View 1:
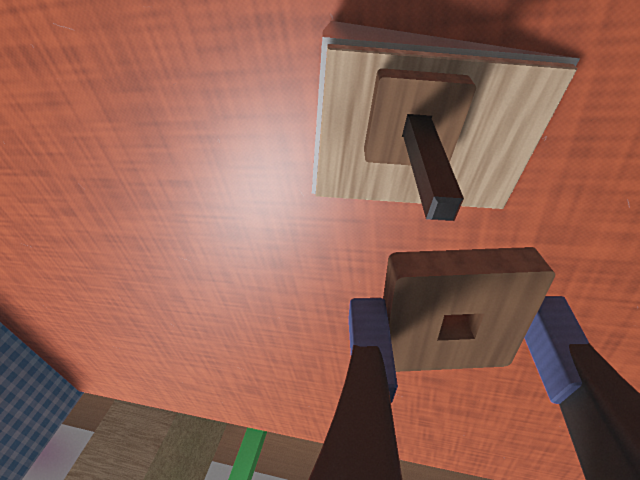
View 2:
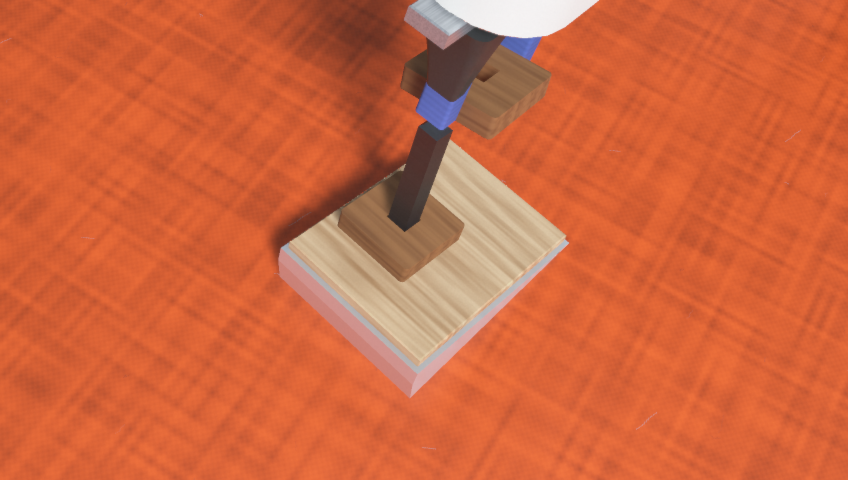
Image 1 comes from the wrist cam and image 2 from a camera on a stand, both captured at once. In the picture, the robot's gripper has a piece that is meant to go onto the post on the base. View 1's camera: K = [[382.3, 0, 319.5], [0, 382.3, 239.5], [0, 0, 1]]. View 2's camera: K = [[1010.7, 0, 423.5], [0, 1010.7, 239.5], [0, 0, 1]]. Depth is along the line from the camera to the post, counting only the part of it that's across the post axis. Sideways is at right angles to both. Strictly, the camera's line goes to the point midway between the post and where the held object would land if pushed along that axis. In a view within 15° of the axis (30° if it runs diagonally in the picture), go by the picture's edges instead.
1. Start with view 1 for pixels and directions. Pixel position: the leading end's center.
(448, 301)

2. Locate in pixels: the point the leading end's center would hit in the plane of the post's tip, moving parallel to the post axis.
(430, 234)

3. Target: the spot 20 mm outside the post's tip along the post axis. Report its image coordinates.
(461, 258)

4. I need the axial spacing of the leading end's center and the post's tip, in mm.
27.2 mm

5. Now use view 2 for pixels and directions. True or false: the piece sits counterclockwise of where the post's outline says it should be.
True.

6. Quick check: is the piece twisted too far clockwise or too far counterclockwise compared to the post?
counterclockwise

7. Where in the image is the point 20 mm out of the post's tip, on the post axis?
(450, 87)

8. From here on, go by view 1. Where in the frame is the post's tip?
(445, 211)

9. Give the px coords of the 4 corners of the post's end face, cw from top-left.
(437, 202), (459, 204), (452, 220), (431, 219)

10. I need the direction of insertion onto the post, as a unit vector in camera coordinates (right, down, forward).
[0.02, -0.70, 0.71]

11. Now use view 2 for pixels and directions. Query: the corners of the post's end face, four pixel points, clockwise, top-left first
(424, 124), (435, 116), (449, 127), (437, 135)

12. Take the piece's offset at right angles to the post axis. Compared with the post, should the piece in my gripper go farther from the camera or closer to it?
It should go farther from the camera.

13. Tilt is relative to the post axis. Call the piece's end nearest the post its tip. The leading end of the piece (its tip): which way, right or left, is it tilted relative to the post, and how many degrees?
Right, 5°

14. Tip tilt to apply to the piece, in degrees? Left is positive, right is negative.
+5°

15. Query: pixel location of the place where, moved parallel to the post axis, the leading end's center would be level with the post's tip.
(453, 144)

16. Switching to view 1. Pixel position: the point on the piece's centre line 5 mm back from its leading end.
(454, 314)

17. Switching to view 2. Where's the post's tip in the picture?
(436, 125)

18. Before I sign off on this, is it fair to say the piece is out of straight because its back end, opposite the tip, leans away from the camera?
Yes

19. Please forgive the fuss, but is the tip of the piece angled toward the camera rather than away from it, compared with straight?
Yes

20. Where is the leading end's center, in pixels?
(473, 91)

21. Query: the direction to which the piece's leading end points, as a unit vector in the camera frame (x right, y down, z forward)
[-0.19, 0.70, 0.69]
